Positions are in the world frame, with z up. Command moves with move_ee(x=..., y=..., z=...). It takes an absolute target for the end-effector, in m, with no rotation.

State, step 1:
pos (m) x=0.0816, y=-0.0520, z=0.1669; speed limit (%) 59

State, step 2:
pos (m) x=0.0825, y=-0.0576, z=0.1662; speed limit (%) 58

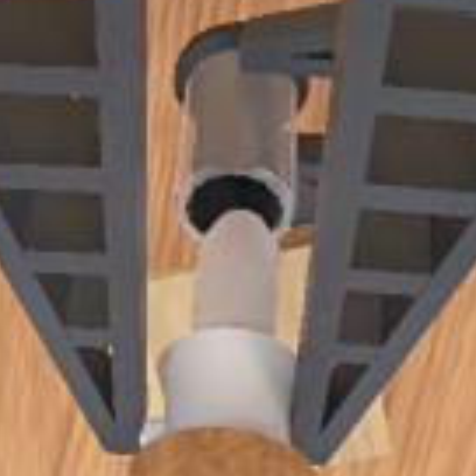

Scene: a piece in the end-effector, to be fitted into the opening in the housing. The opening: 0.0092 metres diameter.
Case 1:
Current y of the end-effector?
-0.0576 m
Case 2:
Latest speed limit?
58%
